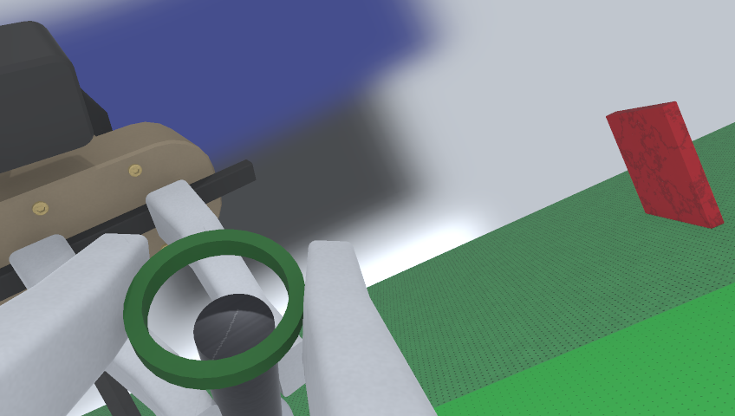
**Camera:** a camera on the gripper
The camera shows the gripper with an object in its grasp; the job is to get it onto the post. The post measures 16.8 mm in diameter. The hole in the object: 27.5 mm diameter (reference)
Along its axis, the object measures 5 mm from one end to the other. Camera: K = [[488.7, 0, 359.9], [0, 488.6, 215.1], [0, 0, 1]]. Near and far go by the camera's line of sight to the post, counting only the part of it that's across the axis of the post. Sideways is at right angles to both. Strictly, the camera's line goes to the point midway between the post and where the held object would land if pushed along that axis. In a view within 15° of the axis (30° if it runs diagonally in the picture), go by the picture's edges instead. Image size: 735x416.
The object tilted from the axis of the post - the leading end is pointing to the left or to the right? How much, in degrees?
0°
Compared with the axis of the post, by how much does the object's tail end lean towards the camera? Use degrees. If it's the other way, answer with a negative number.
0
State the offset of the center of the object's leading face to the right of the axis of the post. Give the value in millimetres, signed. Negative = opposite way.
-2.0
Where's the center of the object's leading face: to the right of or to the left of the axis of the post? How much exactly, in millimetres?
2.0 mm left
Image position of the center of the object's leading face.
(220, 308)
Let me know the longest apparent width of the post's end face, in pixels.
82
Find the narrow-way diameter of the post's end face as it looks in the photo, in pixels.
68
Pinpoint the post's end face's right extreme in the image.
(273, 316)
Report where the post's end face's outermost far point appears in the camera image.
(227, 295)
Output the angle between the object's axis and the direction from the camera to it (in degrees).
34
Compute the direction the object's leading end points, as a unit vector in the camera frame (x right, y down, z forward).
[-0.09, 0.69, 0.72]
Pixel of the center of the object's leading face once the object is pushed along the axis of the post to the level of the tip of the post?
(224, 326)
